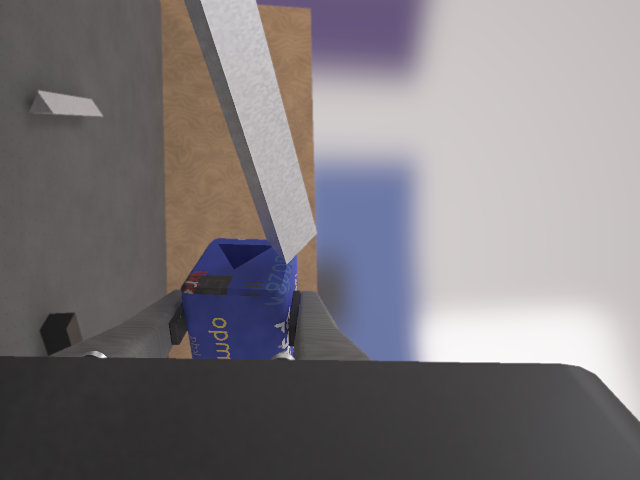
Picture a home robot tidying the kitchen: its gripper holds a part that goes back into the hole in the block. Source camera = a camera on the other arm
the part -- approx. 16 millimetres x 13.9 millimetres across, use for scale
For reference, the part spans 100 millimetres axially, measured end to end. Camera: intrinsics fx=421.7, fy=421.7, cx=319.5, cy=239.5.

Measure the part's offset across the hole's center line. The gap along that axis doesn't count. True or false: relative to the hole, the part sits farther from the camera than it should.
False
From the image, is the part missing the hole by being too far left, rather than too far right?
No
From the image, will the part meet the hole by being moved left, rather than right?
Yes
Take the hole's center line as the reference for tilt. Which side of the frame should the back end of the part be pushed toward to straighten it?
Right
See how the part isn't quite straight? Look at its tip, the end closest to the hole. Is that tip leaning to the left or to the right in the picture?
Right
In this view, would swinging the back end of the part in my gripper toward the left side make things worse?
Yes
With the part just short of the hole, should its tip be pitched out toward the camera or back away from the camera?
Out toward the camera
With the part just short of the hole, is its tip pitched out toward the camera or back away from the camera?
Back away from the camera
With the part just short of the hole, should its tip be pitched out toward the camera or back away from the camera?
Out toward the camera
